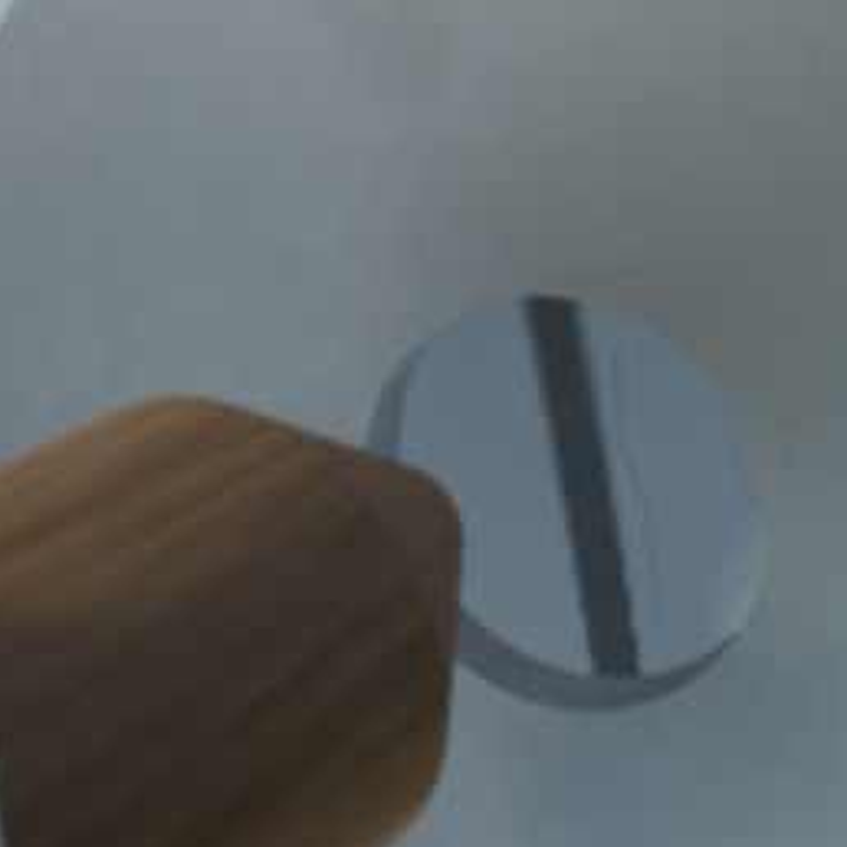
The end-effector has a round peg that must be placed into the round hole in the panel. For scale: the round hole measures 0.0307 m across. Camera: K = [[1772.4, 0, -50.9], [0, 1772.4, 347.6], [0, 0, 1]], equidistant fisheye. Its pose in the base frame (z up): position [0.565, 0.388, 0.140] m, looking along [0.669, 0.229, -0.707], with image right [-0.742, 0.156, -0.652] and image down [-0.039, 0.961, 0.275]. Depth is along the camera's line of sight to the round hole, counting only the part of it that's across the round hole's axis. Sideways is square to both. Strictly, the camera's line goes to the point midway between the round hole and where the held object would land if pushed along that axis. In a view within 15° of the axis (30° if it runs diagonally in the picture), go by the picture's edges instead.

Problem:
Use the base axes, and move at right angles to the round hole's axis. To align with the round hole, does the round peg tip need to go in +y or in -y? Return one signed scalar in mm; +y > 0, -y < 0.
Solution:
3.6

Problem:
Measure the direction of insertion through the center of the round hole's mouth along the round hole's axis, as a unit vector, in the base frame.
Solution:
[0.00, 0.00, -1.00]

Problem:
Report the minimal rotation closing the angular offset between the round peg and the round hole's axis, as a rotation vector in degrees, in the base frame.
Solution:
[2, -8, 0]

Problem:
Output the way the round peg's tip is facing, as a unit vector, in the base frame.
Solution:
[-0.13, -0.04, -0.99]

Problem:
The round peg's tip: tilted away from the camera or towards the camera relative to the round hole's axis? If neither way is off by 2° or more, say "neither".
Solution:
Towards

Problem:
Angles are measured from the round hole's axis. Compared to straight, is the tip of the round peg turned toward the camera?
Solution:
Yes

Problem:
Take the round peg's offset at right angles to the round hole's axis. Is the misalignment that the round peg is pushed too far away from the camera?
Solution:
Yes

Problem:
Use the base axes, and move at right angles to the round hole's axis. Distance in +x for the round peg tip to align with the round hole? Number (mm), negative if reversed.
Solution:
-4.5

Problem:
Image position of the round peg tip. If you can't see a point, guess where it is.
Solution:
(409, 525)

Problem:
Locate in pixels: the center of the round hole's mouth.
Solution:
(555, 511)

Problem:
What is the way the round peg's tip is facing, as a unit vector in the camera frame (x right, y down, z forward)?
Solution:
[0.74, -0.30, 0.60]

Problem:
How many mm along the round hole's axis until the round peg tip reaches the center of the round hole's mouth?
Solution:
13.2 mm

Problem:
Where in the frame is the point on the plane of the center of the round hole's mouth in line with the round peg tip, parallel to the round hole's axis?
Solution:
(493, 458)

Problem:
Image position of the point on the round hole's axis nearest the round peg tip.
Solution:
(476, 584)

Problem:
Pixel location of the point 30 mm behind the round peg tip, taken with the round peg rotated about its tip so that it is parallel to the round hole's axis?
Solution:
(140, 730)
